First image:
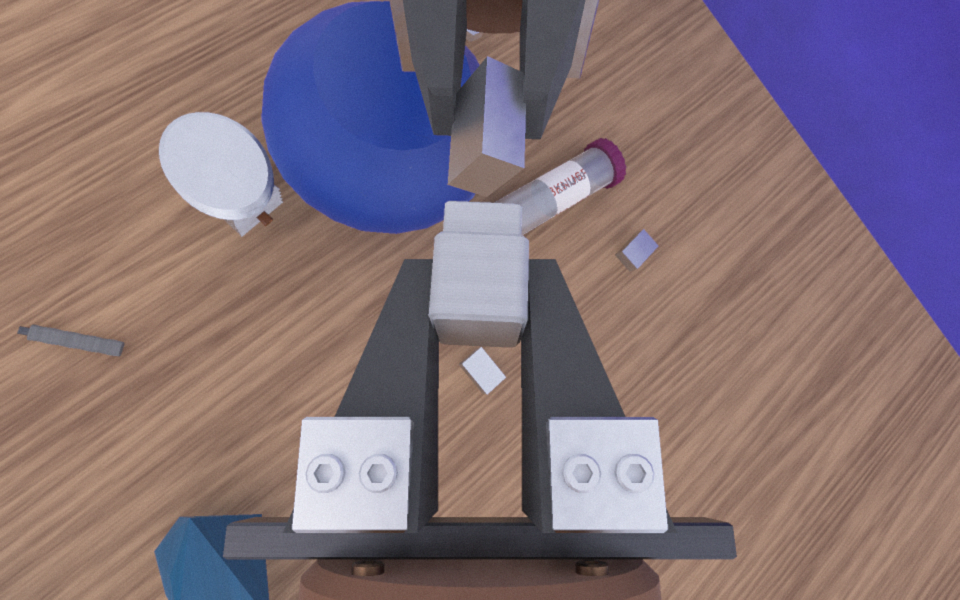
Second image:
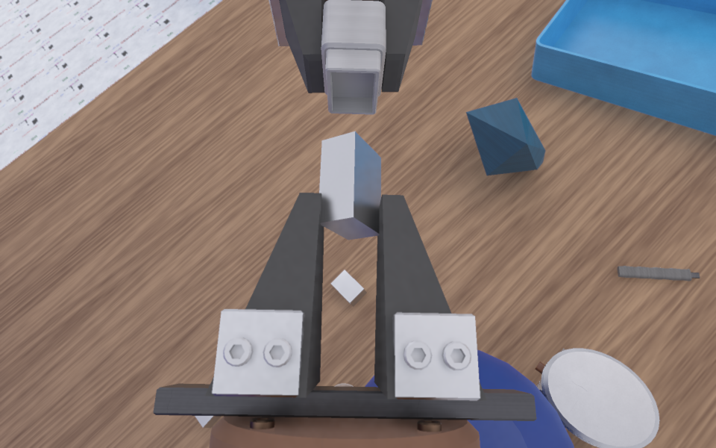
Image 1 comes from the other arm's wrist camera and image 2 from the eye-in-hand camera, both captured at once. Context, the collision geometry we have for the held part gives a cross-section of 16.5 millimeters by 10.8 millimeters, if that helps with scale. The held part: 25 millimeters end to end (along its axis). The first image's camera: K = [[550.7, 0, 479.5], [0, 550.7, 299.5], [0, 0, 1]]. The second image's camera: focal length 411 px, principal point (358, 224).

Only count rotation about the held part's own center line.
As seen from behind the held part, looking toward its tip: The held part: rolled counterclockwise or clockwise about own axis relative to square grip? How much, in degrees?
counterclockwise, 29.7°

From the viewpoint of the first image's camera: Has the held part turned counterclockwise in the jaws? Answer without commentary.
no
